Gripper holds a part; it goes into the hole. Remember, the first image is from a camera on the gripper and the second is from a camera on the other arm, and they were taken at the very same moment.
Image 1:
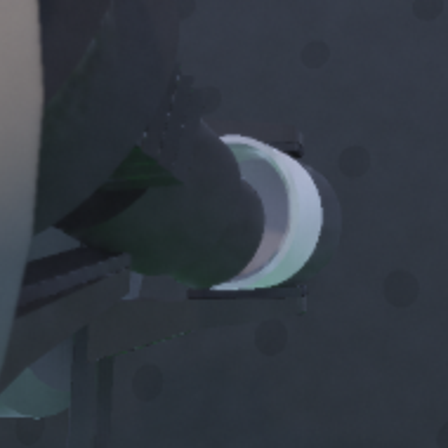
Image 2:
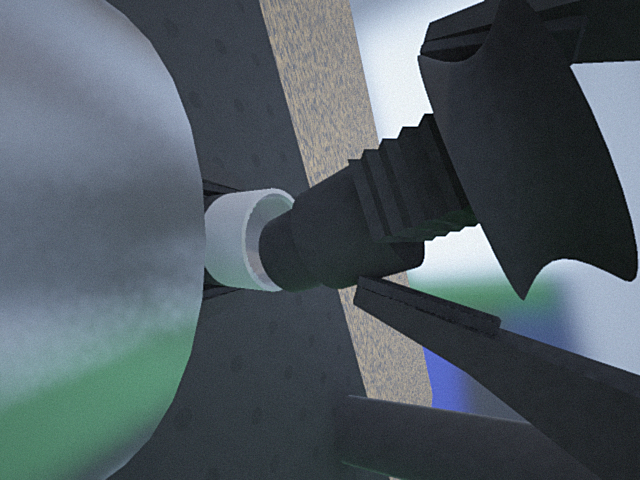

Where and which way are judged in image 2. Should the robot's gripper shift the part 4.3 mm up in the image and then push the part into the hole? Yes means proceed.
No. Swing the part's rear end 19° down in the image and 8° away from the camera, pivoting on its tip. Then make that move, and push it straight in.
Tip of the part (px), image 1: [215, 232]
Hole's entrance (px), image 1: [226, 210]
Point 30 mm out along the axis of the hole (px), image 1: [145, 193]
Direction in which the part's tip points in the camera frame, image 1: [0.39, 0.53, 0.75]
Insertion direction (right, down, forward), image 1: [0.29, 0.24, 0.93]
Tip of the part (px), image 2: [287, 255]
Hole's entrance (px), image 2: [278, 239]
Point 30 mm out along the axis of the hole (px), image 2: [381, 239]
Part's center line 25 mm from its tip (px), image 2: [364, 222]
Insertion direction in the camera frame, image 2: [-0.87, 0.00, 0.50]
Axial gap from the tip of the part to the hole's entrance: 3.6 mm
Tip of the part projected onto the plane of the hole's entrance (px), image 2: [277, 255]
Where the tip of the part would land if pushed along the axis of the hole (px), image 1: [223, 233]
